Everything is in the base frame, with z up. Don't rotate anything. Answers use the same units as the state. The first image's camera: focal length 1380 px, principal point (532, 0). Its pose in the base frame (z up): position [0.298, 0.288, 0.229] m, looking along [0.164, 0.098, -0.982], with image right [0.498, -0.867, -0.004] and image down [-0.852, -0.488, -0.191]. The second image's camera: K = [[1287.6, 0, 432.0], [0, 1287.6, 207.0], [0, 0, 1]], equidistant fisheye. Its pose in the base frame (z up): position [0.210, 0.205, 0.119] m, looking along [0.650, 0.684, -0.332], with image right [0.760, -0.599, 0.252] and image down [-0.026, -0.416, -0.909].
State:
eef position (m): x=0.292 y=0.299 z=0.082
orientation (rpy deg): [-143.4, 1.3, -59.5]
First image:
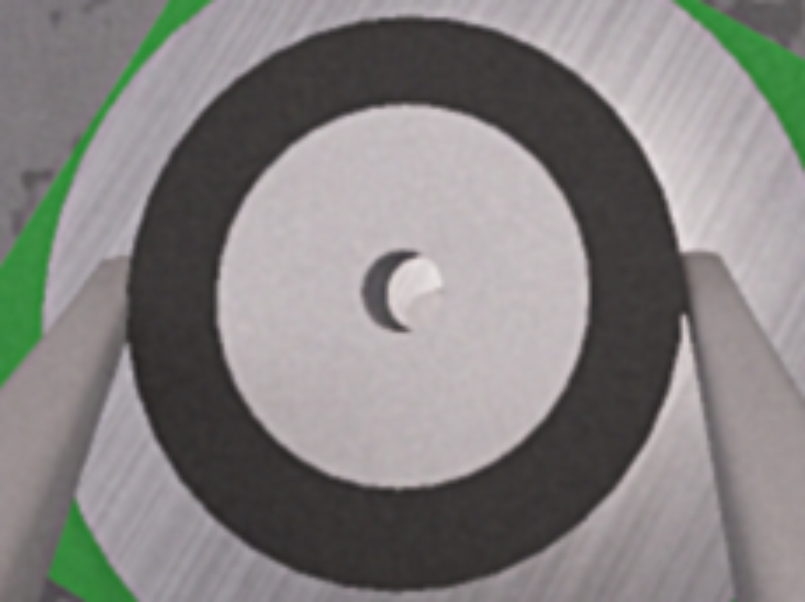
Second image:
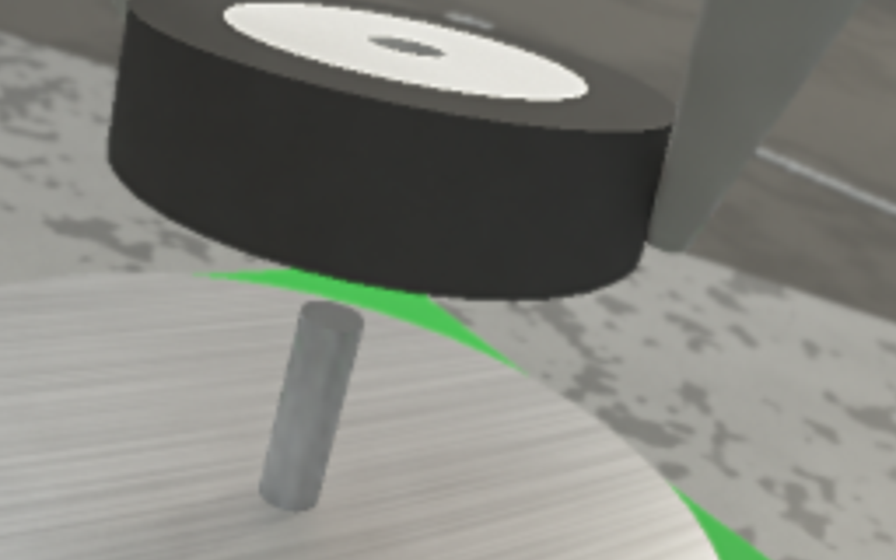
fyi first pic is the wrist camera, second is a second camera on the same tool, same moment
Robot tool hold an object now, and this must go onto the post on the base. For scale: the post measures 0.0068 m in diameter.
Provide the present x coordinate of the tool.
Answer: 0.292

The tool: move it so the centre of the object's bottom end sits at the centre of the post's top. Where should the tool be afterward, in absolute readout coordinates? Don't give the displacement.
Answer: x=0.289 y=0.297 z=0.069
